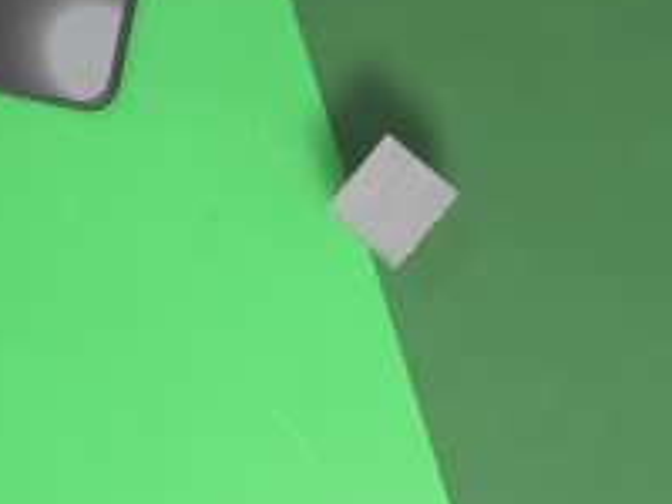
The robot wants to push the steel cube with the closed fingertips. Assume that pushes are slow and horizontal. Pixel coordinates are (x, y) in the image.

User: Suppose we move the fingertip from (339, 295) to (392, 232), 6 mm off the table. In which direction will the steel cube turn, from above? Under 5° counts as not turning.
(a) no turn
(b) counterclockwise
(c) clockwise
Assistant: b
